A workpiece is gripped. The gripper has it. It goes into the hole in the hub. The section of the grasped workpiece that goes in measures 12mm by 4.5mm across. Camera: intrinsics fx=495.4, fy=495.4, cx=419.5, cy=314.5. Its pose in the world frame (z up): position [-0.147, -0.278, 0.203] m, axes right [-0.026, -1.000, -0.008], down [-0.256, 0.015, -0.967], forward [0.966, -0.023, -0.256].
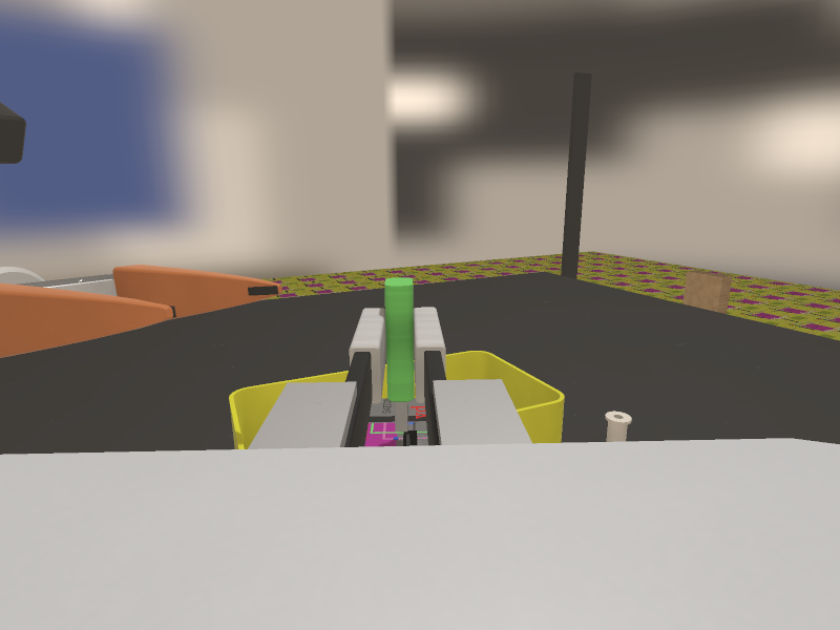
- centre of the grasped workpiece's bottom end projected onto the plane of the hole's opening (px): [402, 444]

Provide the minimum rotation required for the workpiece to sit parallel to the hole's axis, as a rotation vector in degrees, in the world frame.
[0, 0, 0]

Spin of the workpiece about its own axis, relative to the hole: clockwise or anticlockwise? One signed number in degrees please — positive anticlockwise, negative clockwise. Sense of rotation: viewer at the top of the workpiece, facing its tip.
0
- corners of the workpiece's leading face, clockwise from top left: [395, 417], [407, 416], [407, 432], [395, 432]
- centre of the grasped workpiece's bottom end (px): [401, 424]

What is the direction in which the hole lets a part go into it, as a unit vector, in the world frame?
[0.00, 0.00, -1.00]

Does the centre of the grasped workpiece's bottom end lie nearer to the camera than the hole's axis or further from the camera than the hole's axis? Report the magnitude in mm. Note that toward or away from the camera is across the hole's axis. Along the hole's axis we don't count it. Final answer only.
nearer, 4.4 mm

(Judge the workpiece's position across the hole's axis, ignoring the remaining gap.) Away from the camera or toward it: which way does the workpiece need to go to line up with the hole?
away
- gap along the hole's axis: 8.3 mm
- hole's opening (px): [410, 438]

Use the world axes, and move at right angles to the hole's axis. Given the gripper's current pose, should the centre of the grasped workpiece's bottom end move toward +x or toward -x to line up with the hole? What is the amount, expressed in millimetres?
+x, 4.4 mm

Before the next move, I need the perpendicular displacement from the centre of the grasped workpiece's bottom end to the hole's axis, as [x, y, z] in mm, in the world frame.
[4.4, -3.1, 0.0]

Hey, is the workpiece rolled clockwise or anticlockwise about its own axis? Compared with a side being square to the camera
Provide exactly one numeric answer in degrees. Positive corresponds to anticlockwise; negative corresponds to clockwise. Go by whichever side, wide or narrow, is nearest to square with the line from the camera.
-1
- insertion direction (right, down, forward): [0.01, 0.97, 0.26]
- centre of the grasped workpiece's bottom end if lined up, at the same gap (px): [410, 418]
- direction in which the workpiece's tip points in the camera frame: [0.01, 0.97, 0.26]
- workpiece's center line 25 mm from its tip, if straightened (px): [400, 360]
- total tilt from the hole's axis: 0 deg
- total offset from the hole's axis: 5.4 mm
